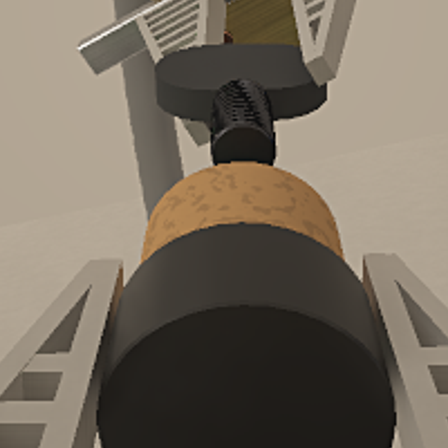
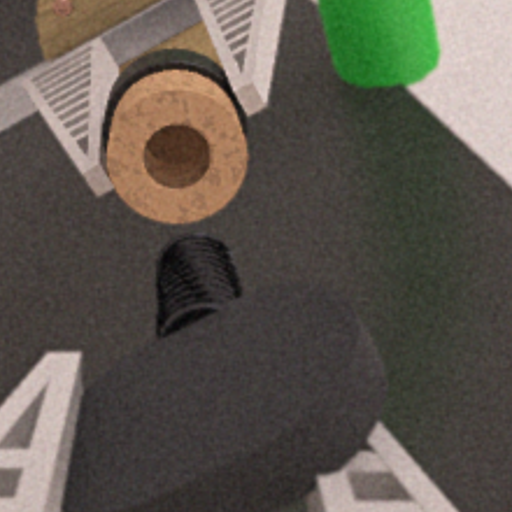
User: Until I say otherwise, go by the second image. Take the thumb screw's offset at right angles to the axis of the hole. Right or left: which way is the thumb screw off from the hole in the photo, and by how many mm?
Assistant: Right, 1.2 mm
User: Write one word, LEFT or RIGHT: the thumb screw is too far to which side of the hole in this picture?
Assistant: RIGHT
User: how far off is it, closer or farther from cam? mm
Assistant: farther, 4.1 mm
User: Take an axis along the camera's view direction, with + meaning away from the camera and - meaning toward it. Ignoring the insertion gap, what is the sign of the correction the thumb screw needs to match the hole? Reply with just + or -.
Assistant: -
